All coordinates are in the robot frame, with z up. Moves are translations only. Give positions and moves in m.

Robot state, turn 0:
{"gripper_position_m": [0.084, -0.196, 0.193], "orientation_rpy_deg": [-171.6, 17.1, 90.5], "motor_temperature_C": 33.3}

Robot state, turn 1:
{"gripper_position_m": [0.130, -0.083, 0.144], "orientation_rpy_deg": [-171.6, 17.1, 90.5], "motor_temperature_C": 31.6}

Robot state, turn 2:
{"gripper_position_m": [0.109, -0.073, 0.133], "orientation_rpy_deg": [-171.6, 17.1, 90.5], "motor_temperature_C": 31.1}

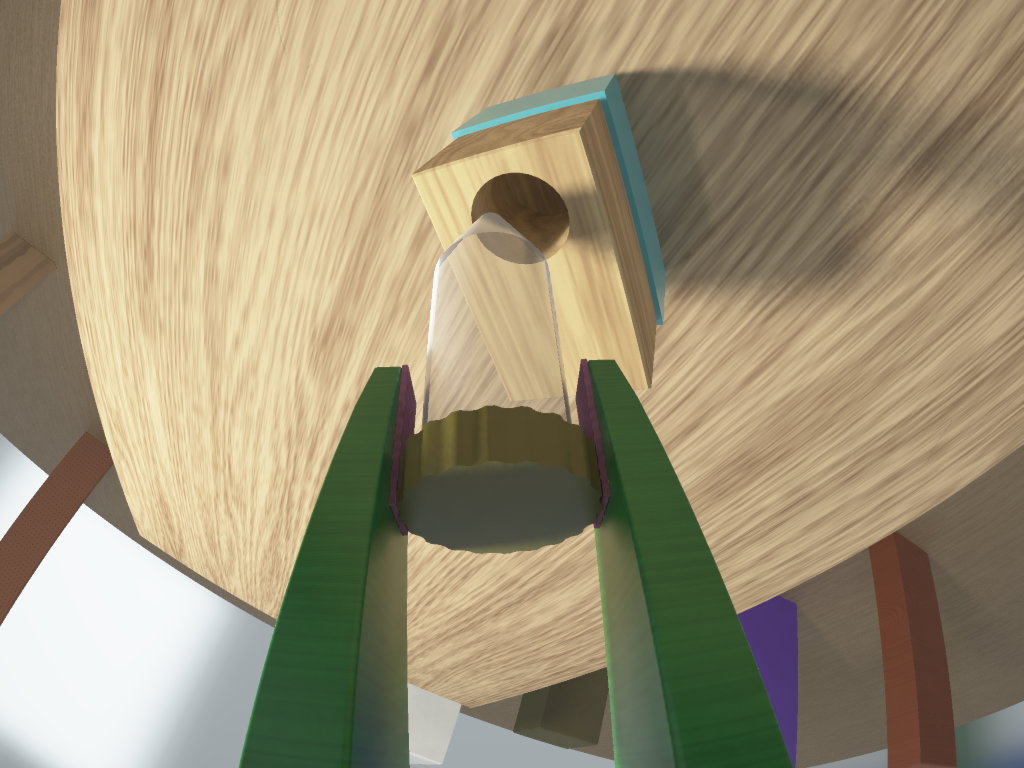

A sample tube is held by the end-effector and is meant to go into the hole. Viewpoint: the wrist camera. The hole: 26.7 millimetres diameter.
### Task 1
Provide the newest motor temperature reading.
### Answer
31.1 C
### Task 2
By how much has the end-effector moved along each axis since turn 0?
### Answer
[0.025, 0.123, -0.060]
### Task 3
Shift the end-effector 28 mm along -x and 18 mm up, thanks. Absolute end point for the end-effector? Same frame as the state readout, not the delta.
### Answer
[0.081, -0.073, 0.151]
